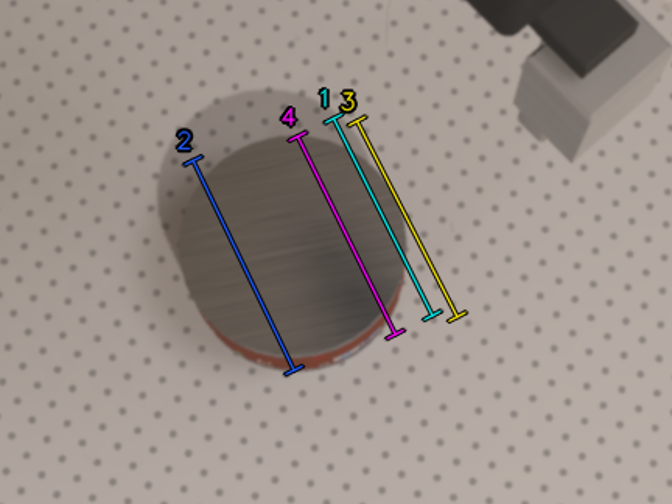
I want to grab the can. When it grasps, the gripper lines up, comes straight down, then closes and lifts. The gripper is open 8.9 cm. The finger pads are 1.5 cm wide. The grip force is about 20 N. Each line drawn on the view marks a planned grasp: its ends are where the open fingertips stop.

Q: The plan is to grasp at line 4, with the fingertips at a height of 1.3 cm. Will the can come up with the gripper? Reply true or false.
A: true
